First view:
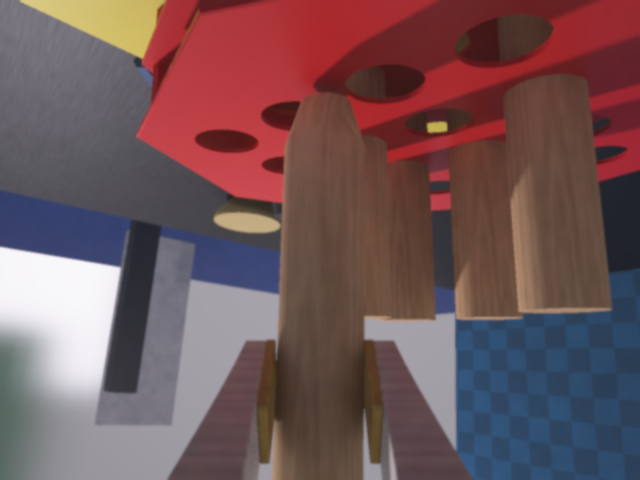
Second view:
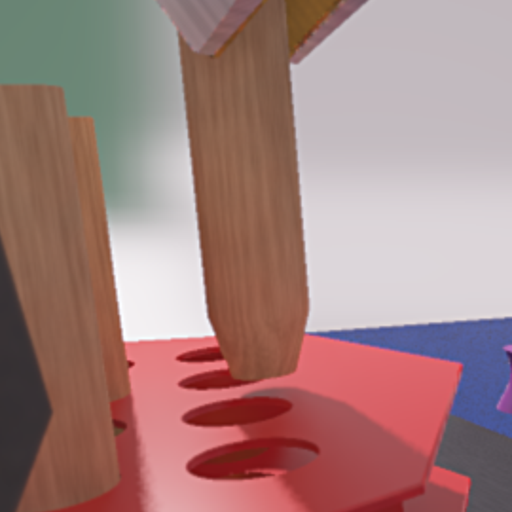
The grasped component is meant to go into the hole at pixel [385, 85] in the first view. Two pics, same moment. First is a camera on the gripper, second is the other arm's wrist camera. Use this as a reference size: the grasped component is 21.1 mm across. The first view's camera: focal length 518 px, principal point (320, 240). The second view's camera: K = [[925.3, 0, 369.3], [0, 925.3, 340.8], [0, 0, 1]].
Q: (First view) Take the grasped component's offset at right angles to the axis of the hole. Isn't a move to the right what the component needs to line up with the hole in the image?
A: Yes
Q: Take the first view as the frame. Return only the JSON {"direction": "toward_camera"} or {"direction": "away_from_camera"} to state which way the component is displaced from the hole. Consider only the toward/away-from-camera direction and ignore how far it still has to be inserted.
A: {"direction": "away_from_camera"}
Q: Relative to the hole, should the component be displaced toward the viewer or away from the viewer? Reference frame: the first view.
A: Toward the viewer
